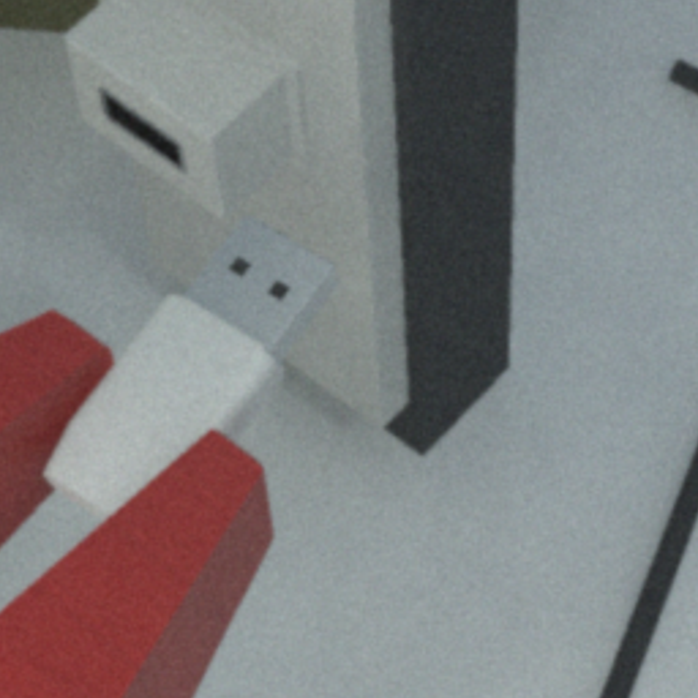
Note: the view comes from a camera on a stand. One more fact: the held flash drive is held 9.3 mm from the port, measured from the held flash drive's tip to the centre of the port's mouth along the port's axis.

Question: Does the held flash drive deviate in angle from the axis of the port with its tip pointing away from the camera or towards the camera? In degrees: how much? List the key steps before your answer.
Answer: If it were straight, the held flash drive would be seen about 68° from end-on
It's seen about 75° from end-on
Its tail end leans 75 - 68 = 7° away from the camera, so its tip points towards the camera
Answer: 7 degrees towards
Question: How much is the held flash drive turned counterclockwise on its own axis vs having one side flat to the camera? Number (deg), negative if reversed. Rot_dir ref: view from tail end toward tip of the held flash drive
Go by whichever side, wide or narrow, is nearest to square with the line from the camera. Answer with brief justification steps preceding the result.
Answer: Across its tip, its midline runs from [250, 220] to [338, 273]
Square to the camera, that would run from [249, 213] to [338, 280]
So it's rolled about 24° counterclockwise
Answer: 24
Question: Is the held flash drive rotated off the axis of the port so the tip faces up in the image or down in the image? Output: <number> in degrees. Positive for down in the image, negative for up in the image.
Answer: -9
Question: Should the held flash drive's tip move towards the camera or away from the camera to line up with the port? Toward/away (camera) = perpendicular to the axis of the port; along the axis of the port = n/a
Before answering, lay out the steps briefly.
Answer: Tip at [294, 246], port at [143, 130]
Gap along the axis ≈ 9.3 mm
Pushed straight in, it lands at [351, 192]
Its miss has a component of 110.7 px towards the camera
Scale that way ≈ 3.38 px/mm
Offset = 110.7 / 3.38 = 32.8 mm
Answer: Away
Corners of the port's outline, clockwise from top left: [103, 92], [178, 144], [182, 168], [108, 116]
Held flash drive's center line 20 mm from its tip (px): [183, 391]
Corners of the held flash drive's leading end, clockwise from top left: [246, 211], [335, 264], [342, 282], [254, 229]
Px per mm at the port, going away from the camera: 3.1
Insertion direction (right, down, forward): [0.64, -0.66, 0.40]
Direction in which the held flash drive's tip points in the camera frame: [0.56, -0.78, 0.27]
